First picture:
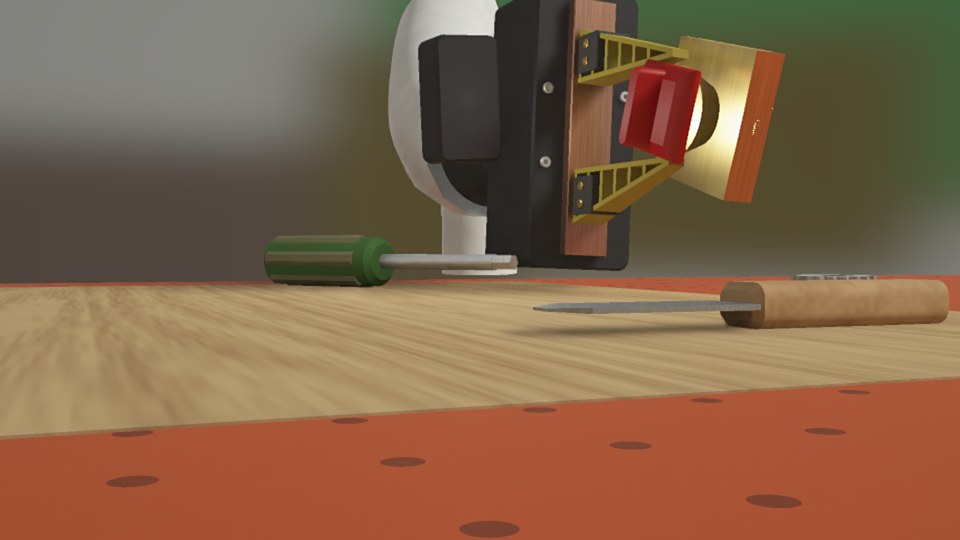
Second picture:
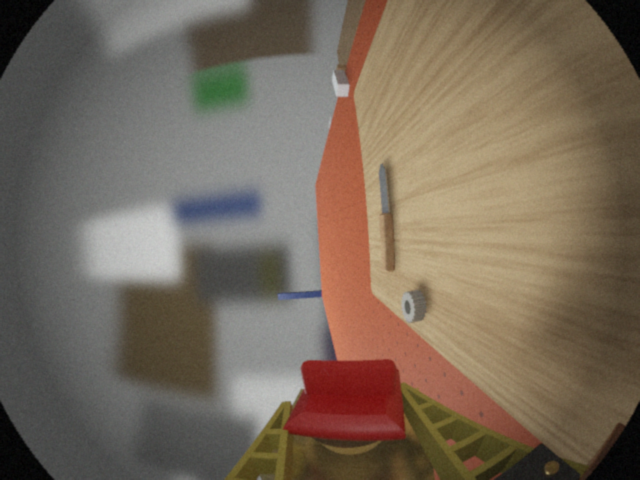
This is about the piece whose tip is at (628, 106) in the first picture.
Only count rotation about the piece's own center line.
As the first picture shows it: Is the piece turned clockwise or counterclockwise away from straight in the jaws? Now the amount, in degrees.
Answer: Clockwise, 17 degrees
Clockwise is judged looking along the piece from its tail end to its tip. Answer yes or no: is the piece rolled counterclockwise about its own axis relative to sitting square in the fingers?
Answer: Yes
